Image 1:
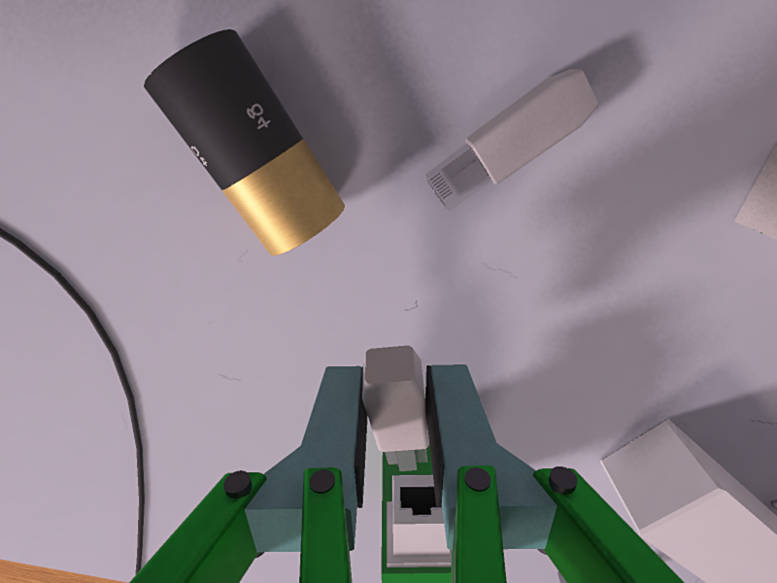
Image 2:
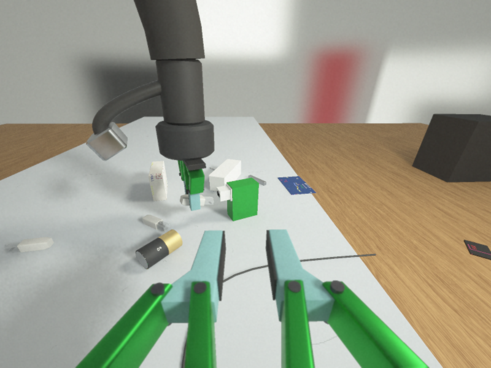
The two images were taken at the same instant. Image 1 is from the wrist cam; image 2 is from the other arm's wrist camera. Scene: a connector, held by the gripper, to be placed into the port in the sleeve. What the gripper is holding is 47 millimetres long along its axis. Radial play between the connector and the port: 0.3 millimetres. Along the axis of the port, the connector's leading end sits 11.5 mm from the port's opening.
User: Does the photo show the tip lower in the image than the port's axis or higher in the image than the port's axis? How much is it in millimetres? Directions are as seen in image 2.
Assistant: lower, 8 mm

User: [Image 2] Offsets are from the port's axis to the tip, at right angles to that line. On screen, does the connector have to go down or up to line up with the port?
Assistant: Up

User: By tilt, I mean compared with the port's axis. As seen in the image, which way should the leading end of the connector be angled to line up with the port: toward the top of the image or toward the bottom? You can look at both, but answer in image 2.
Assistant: top

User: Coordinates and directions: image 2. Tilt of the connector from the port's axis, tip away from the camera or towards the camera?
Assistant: away

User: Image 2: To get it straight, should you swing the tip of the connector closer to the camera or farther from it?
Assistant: closer

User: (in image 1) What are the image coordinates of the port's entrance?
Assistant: [420, 497]

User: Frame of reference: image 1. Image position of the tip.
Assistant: [407, 452]

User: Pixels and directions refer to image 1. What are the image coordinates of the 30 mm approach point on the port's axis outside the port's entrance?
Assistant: [422, 423]

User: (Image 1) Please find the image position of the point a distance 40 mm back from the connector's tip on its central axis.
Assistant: [393, 381]

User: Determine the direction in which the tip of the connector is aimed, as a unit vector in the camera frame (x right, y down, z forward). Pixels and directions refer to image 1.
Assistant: [0.12, 0.69, 0.72]

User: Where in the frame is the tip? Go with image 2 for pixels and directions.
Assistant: [212, 200]

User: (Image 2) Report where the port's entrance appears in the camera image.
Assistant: [218, 194]

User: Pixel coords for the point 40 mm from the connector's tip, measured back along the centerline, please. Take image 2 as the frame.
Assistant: [186, 200]

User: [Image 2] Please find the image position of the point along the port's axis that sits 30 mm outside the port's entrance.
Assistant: [198, 198]

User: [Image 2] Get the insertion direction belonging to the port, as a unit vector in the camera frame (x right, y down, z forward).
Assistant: [0.91, -0.19, 0.38]

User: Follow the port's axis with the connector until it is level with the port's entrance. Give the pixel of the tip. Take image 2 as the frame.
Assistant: [219, 199]

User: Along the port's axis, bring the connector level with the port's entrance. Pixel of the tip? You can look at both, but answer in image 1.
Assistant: [407, 478]
